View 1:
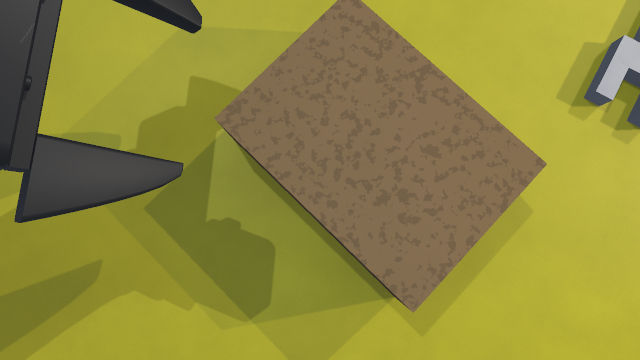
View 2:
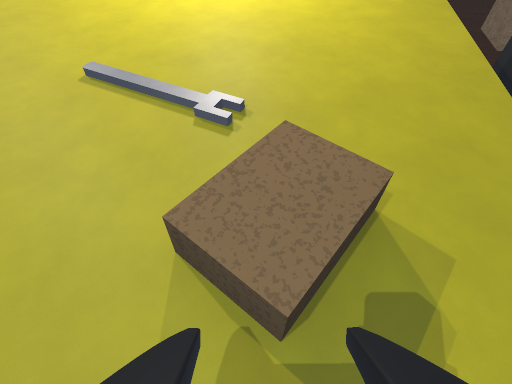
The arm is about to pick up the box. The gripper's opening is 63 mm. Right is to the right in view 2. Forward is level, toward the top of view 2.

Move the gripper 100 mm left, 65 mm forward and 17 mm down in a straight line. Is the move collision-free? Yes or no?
No
